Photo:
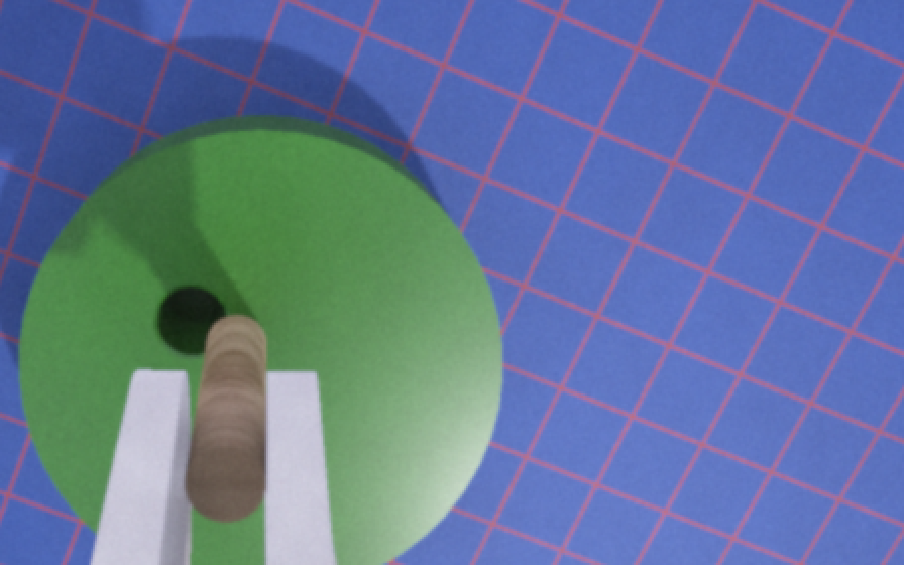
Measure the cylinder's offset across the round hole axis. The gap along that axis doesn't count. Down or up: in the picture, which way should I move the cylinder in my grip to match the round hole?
up
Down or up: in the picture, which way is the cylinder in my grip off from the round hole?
down
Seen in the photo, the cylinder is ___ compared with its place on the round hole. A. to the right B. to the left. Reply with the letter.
A
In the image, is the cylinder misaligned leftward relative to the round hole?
No
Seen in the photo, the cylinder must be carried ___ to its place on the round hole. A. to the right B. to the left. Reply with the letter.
B
